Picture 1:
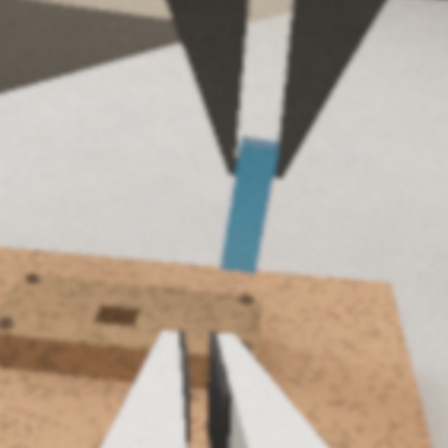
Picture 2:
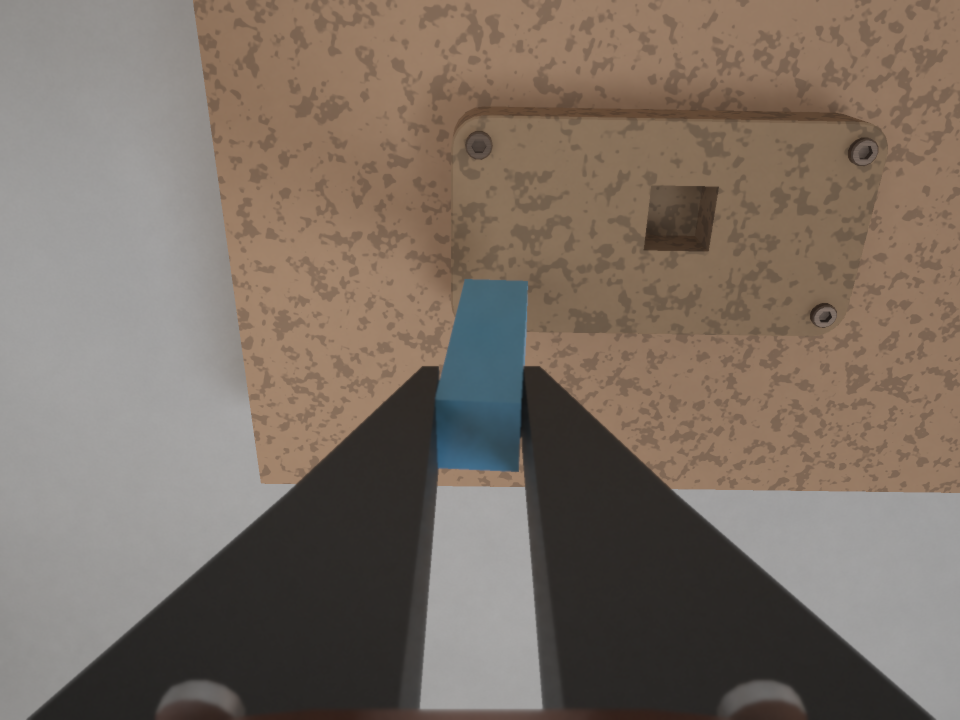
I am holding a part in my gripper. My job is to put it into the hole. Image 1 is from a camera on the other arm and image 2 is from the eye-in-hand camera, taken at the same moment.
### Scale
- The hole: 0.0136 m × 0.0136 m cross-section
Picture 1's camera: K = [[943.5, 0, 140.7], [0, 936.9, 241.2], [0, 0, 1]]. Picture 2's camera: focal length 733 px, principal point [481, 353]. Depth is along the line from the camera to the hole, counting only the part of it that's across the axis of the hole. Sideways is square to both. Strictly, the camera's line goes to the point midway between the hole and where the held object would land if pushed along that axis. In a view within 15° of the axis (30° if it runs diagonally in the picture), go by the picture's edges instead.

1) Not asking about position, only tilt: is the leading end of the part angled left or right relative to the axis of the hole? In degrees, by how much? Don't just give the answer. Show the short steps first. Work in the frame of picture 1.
Leading end at [237, 265]
30 mm back along its center line: [253, 179]
If it were straight, that would be at [245, 180]
The difference has a component of 7.8 px right
At about 3.15 px/mm, that's 7.8 / 3.15 = 2.5 mm
Its tail end leans asin(2.5 / 30) = 5° that way, so its leading end points left
Final answer: Left, 5°
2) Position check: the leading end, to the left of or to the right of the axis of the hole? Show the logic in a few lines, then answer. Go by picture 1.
Leading end at [237, 265], hole at [117, 315]
Gap along the axis ≈ 16.2 mm
Pushed straight in, it lands at [234, 308]
Its miss has a component of 116.3 px right
Scale that way ≈ 3.01 px/mm
Offset = 116.3 / 3.01 = 38.6 mm
Final answer: Right
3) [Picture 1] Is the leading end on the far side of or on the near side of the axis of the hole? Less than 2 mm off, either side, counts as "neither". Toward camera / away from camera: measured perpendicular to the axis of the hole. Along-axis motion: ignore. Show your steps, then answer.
Picture 1: leading end at [237, 265], hole at [117, 315]
Picture 2: leading end at [496, 308], hole at [680, 219]
Let g be the gap along the axis, d the offset away from picture 1's camera, and s the offset to the right in picture 1
s ≈ 38.7 mm
In picture 1 it looks 18.1 mm out along the axis: 0.89 g + 0.46 d - 0.03 s = 18.1
In picture 2 it looks -36.2 mm across the axis (right is positive): -0.66 d - 0.75 s = -36.2
Solving: g = 16.0 mm, d = 10.9 mm
Final answer: Far side
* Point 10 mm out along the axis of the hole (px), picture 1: [118, 288]
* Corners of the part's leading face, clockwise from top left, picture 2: [464, 279], [528, 280], [526, 337], [465, 334]
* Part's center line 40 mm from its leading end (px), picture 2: [479, 427]
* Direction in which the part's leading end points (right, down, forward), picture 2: [0.08, -0.48, 0.87]
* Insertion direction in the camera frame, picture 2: [0.00, -0.44, 0.90]
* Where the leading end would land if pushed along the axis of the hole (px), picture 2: [494, 279]
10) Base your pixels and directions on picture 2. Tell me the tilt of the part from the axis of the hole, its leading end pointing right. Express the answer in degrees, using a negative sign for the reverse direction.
+5
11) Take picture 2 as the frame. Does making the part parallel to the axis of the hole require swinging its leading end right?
No
